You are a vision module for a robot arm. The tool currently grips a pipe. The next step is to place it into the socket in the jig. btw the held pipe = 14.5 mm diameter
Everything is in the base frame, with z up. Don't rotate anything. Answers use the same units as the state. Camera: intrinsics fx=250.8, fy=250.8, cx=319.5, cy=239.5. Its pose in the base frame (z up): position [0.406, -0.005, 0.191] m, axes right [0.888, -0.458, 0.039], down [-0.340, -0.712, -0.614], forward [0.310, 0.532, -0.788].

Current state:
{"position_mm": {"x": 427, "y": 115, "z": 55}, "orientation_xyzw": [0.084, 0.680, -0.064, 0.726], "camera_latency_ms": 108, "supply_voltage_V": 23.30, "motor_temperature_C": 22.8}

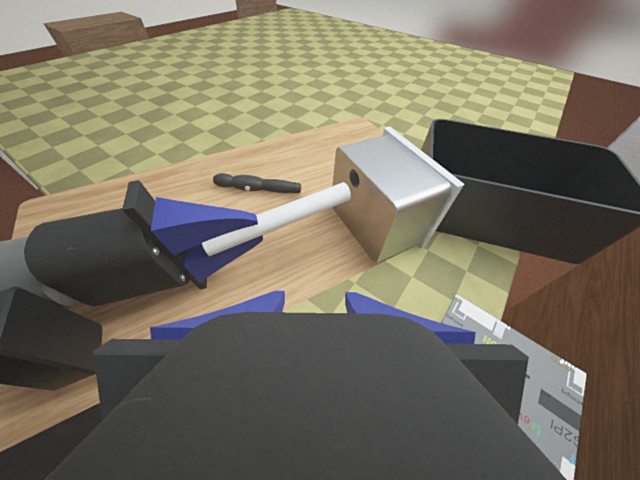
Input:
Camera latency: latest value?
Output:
108 ms
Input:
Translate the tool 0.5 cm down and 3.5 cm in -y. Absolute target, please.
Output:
{"x": 427, "y": 80, "z": 50}
